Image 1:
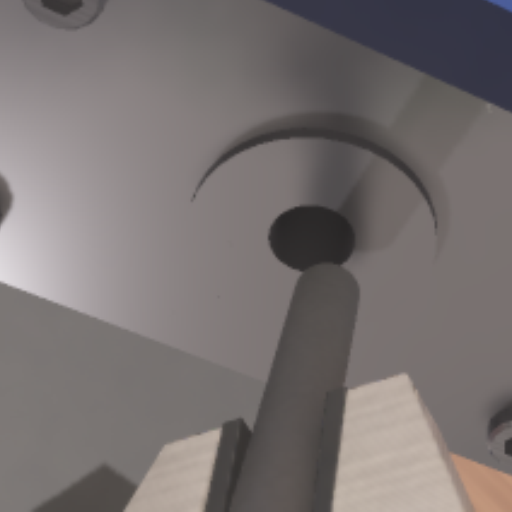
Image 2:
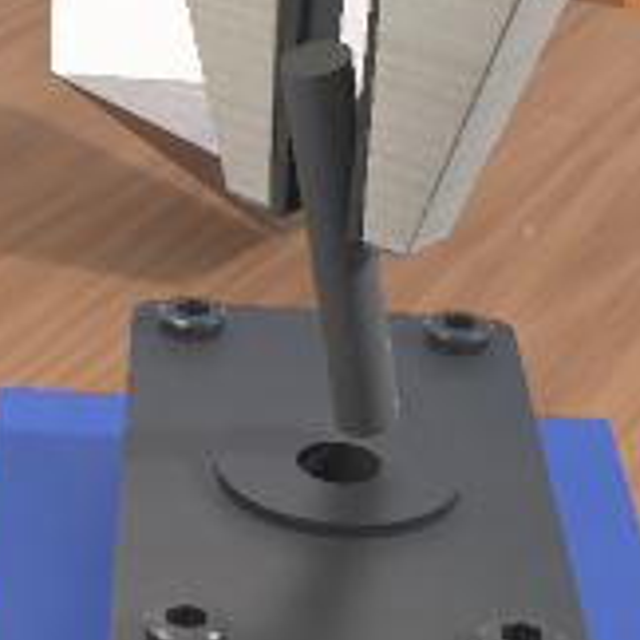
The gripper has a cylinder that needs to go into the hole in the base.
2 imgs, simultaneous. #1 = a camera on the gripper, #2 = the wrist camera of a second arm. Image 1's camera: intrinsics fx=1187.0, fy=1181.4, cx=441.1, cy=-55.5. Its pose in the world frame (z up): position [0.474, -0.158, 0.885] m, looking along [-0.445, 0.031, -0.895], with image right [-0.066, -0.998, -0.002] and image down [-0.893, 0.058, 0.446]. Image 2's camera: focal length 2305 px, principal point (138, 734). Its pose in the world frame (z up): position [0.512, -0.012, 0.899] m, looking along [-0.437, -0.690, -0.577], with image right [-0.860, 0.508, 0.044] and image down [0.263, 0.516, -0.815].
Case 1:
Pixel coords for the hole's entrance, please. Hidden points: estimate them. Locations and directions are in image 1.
(312, 239)
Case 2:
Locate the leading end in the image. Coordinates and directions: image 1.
(327, 293)
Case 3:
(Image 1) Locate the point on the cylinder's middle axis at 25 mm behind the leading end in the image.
(278, 499)
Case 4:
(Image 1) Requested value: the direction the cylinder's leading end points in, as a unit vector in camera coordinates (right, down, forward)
[0.02, -0.20, 0.98]
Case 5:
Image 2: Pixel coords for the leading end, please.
(367, 418)
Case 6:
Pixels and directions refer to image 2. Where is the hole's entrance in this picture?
(339, 462)
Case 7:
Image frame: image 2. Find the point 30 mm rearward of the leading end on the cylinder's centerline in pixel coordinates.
(319, 80)
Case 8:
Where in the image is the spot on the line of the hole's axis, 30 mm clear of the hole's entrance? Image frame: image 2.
(378, 99)
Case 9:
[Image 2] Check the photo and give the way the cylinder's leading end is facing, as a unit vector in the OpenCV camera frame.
[0.18, 0.72, 0.67]
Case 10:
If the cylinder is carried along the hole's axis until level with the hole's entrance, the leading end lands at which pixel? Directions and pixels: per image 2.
(364, 448)
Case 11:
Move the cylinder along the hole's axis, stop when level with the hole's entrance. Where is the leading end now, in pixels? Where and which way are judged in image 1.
(330, 269)
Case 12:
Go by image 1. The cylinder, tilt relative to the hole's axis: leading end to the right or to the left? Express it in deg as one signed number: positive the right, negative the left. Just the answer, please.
3
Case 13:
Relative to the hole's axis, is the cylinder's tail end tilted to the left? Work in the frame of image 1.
Yes
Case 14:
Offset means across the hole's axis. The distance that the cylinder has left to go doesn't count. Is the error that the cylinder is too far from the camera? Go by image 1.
Yes
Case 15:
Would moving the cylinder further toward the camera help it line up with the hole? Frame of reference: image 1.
Yes
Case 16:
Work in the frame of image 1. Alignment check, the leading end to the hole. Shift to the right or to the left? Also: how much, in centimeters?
Left, 0.18 cm
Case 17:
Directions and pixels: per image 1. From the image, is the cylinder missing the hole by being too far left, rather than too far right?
No
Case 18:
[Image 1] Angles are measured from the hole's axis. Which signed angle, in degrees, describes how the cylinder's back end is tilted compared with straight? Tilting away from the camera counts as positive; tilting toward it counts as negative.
-15°
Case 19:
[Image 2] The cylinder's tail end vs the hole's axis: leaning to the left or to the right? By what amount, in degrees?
Left, 12°
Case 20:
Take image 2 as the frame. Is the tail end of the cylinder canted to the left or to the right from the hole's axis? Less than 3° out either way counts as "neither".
Left
